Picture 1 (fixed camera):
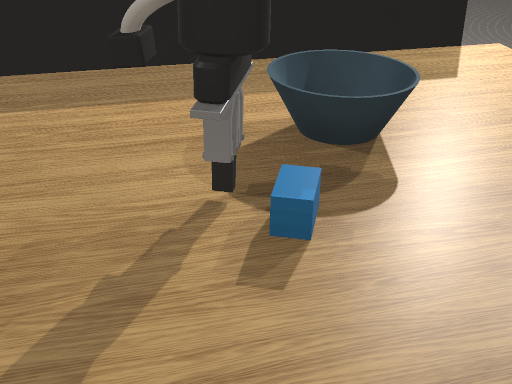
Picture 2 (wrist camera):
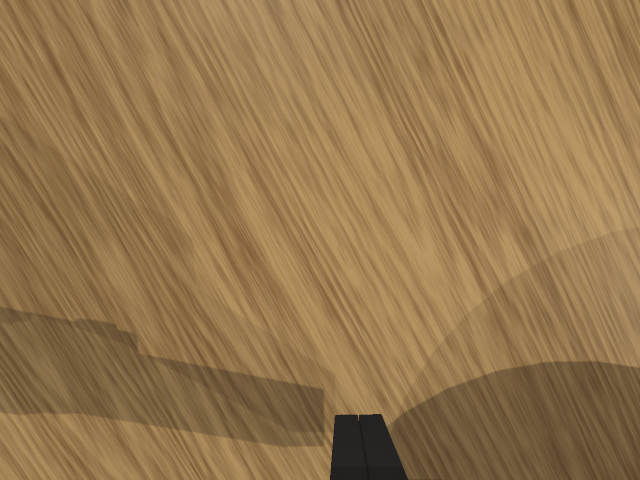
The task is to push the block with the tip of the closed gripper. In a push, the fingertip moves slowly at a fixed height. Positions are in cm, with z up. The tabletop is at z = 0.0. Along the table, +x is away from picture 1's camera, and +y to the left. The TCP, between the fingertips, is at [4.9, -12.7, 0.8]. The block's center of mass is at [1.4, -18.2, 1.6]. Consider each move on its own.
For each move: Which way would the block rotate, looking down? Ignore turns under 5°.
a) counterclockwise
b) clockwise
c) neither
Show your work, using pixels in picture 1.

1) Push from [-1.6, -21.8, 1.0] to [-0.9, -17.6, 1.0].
Center of mass: [296, 200]
Path: [347, 229] to [288, 222]
Looking along the push, its line passes 2.3 cm left of the center of mass.
Pushing on the left turns it clockwise.
Answer: b

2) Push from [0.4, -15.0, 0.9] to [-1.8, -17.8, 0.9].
Center of mass: [296, 200]
Path: [251, 214] to [291, 230]
Looking along the push, its line passes 2.8 cm right of the center of mass.
Pushing on the right turns it counterclockwise.
Answer: a

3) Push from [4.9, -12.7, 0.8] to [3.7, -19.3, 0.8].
Center of mass: [296, 200]
Path: [223, 188] to [307, 196]
Looking along the push, its line passes 2.5 cm left of the center of mass.
Pushing on the left turns it clockwise.
Answer: b

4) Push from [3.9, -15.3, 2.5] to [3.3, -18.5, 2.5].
Center of mass: [296, 200]
Path: [256, 175] to [298, 179]
Looking along the push, its line passes 2.0 cm left of the center of mass.
Pushing on the left turns it clockwise.
Answer: b

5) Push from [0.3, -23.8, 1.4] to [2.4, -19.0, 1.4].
Center of mass: [296, 200]
Path: [371, 211] to [305, 197]
Looking along the push, its line passes 1.3 cm right of the center of mass.
Pushing on the right turns it counterclockwise.
Answer: a

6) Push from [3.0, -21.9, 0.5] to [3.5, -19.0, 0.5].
Center of mass: [296, 200]
Path: [341, 204] to [303, 200]
Looking along the push, its line passes 2.2 cm right of the center of mass.
Pushing on the right turns it counterclockwise.
Answer: a
